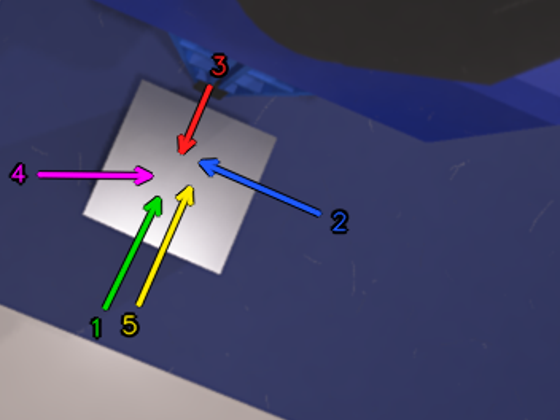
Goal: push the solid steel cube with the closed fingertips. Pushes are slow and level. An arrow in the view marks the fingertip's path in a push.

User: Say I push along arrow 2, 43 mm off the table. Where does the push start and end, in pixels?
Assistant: From (318, 213) to (202, 162)

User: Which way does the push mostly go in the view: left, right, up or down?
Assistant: left

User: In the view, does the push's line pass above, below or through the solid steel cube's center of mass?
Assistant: Above it

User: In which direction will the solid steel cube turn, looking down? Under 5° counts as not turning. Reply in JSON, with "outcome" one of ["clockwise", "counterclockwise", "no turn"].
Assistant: {"outcome": "counterclockwise"}
